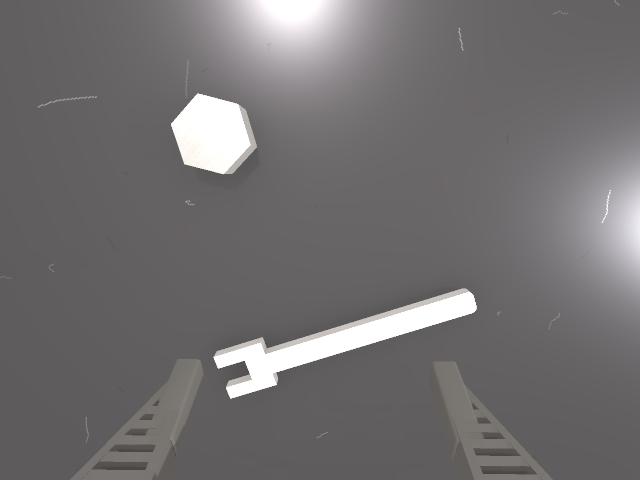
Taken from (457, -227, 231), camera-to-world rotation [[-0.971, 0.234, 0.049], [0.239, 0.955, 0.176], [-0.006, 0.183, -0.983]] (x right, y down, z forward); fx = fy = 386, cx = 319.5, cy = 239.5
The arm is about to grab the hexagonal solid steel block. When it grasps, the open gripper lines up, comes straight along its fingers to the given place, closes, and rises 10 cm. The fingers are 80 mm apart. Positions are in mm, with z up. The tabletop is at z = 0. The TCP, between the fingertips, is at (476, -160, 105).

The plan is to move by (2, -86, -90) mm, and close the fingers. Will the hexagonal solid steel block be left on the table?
Yes

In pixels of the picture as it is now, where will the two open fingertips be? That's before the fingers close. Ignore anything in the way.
(204, 142) and (351, 143)

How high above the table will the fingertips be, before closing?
15 mm
